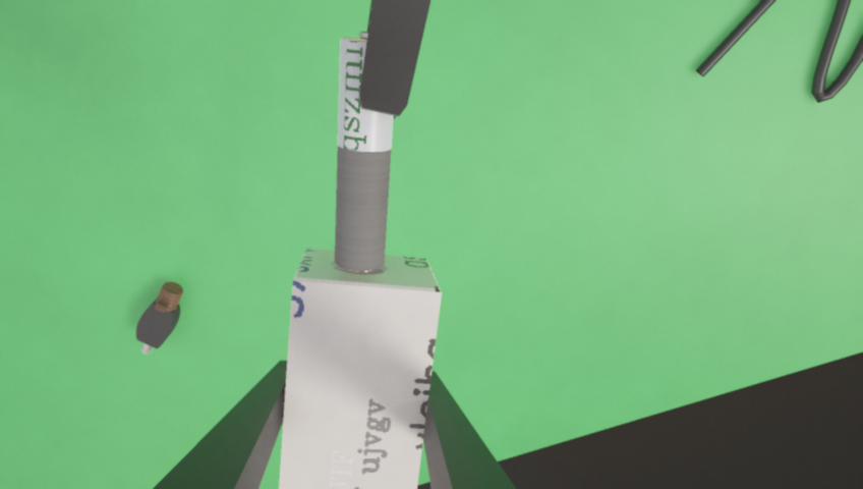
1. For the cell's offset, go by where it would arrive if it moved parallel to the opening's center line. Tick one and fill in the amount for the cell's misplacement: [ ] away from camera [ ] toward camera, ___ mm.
Toward camera, 6 mm
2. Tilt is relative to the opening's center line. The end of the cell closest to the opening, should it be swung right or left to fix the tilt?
It should be swung left.
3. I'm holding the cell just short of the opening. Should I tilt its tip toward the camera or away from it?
Toward the camera.
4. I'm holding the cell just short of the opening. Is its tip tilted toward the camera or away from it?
Away from the camera.
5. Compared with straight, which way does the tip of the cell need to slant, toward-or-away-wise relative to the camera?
Toward the camera
